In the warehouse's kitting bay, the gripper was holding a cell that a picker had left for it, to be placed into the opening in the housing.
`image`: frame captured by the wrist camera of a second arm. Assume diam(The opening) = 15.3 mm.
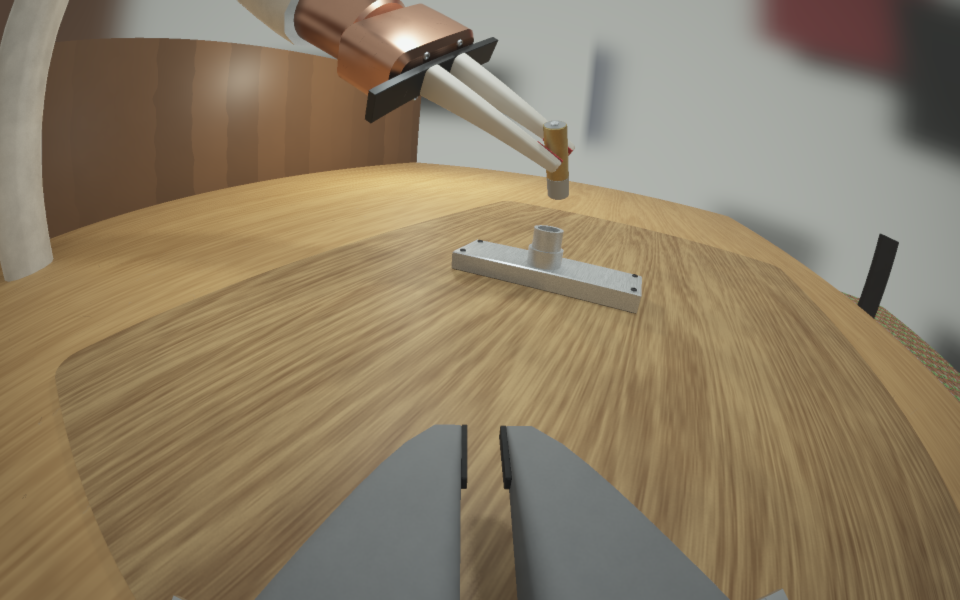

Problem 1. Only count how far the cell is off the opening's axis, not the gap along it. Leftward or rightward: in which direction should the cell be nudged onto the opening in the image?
Leftward
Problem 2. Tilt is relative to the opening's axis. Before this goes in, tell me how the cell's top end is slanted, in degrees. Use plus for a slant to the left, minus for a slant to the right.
+8°
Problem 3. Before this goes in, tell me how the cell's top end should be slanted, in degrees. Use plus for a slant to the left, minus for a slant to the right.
-8°
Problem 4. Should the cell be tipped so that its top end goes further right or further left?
right
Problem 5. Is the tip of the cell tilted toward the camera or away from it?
away
